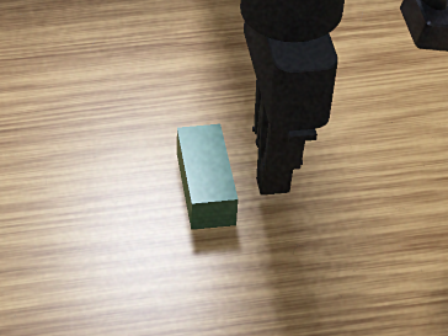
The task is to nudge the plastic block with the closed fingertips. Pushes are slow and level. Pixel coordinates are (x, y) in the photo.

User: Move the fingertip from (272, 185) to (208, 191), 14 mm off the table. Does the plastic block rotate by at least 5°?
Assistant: Yes

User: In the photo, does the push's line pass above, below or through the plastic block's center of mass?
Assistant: Below it

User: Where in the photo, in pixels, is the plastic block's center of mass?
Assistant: (206, 175)

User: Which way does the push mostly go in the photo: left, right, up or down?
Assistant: left
